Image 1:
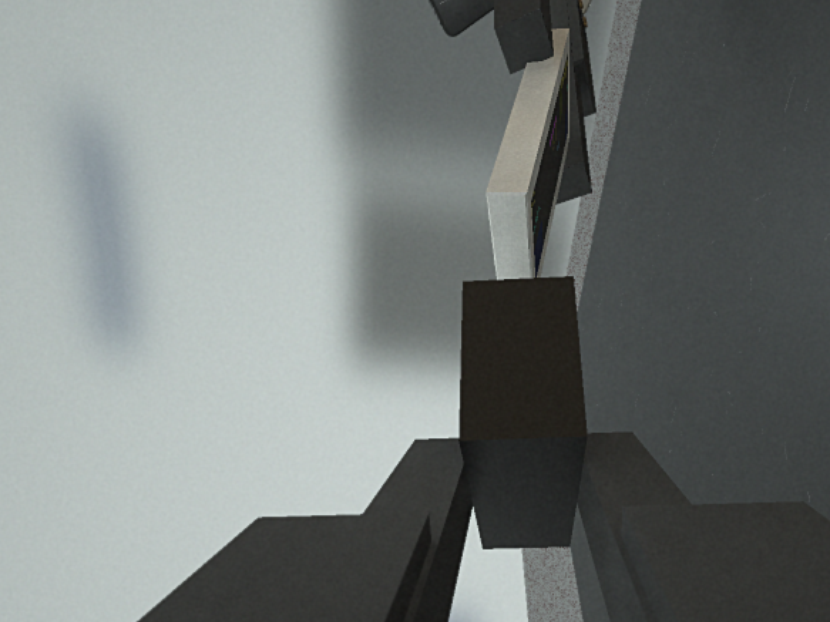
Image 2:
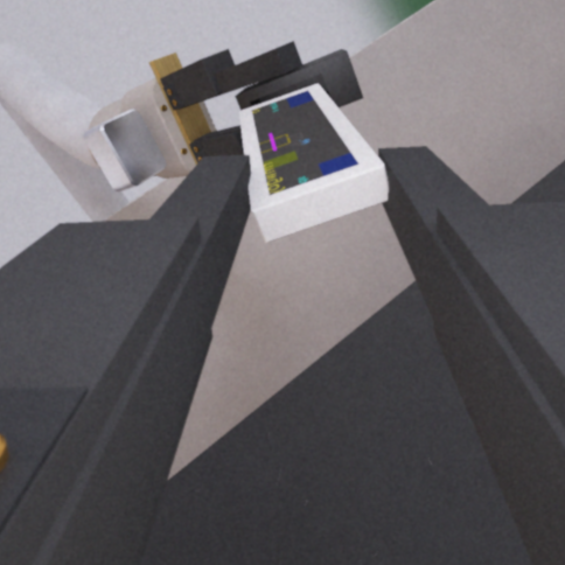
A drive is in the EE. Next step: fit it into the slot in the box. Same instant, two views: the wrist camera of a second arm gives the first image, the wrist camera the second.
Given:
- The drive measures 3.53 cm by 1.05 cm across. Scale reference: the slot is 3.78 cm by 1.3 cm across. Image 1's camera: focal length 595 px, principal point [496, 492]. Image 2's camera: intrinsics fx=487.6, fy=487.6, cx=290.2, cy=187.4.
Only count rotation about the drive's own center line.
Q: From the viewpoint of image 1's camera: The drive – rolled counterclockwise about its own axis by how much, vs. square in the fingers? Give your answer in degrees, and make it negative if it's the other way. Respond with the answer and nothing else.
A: -14
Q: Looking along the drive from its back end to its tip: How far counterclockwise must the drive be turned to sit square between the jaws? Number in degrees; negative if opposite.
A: -14
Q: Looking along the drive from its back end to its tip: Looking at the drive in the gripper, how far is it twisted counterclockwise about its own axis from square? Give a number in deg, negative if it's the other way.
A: 14
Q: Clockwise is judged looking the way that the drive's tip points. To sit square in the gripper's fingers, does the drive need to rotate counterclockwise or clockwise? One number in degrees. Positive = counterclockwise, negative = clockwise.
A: -14
